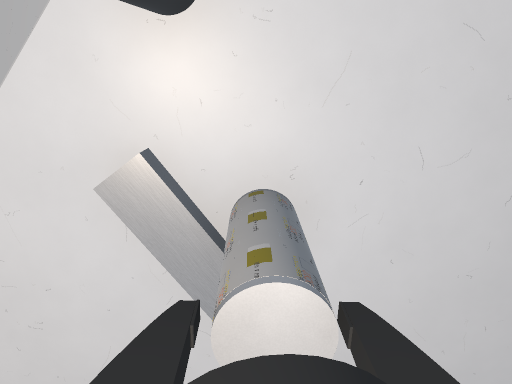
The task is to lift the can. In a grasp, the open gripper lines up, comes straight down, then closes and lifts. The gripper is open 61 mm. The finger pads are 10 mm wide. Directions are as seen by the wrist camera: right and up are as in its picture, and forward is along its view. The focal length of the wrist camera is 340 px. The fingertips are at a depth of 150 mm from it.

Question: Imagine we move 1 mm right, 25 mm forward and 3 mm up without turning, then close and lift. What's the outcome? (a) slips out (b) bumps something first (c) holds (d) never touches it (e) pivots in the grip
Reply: c
